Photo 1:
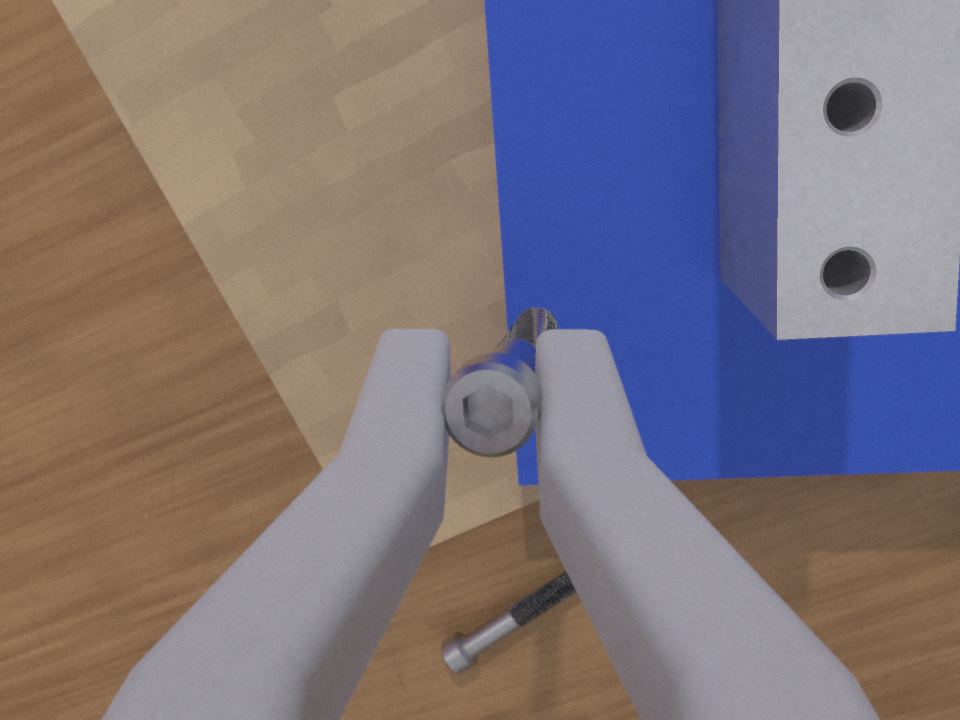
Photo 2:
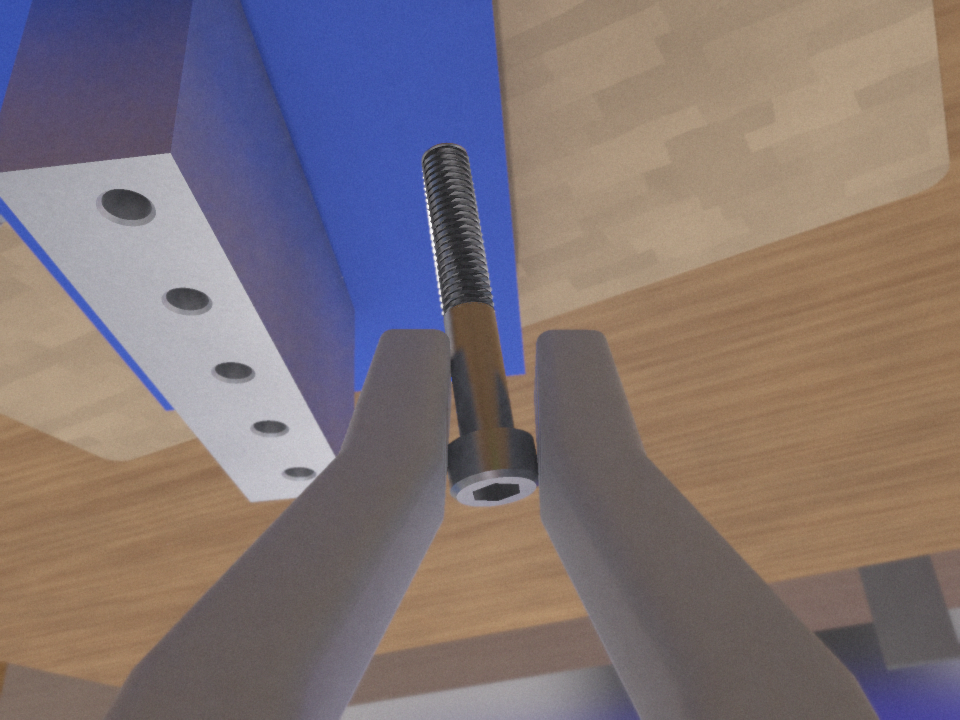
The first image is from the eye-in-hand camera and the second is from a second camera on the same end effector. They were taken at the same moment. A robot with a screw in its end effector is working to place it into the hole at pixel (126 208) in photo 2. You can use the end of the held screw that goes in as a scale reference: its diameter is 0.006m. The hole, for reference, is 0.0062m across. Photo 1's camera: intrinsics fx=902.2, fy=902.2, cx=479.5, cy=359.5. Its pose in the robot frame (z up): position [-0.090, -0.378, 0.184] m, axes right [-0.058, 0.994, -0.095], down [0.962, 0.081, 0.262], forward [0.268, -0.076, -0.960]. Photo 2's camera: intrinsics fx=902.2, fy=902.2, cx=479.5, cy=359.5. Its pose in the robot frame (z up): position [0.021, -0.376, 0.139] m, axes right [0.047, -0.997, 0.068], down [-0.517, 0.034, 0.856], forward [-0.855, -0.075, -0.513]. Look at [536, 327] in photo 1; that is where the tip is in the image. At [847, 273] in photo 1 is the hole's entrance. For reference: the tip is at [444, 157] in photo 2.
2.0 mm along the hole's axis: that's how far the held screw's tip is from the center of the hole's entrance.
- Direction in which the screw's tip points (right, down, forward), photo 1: [0.16, -0.22, 0.96]
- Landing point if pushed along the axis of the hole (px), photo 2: [443, 146]

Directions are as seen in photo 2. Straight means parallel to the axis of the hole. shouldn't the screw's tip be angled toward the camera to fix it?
no
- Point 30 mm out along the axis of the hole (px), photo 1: [933, 323]
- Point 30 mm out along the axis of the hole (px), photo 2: [90, 411]
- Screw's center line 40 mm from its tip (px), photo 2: [491, 457]
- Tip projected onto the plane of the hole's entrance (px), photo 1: [537, 324]

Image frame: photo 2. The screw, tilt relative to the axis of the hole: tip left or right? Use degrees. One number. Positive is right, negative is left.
-5
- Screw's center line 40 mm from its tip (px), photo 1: [494, 401]

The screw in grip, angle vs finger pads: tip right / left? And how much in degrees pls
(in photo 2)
Left, 9 deg
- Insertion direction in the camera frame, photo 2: [-0.07, -0.86, 0.51]

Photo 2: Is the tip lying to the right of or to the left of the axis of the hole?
Right

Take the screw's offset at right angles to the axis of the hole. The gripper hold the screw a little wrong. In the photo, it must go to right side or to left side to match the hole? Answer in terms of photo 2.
Left side

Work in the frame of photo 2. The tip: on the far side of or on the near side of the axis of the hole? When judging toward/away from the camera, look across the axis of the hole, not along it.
Near side

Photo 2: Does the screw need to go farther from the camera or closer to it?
Farther from the camera, by 18 mm.
